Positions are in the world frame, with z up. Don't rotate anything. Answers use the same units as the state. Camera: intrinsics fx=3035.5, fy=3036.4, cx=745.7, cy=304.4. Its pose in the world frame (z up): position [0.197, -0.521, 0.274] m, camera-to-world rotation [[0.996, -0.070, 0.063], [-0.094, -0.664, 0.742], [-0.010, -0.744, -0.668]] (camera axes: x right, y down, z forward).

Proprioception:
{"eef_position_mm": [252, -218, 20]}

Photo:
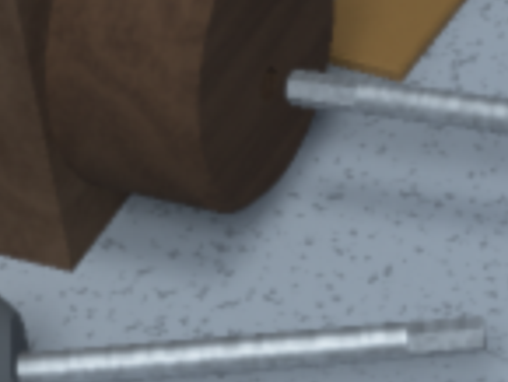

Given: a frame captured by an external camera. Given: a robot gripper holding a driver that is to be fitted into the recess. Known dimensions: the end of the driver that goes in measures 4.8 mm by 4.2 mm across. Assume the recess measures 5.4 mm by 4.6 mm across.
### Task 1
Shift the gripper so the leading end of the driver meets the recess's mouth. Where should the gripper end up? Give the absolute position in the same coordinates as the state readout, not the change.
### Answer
[249, -217, 20]
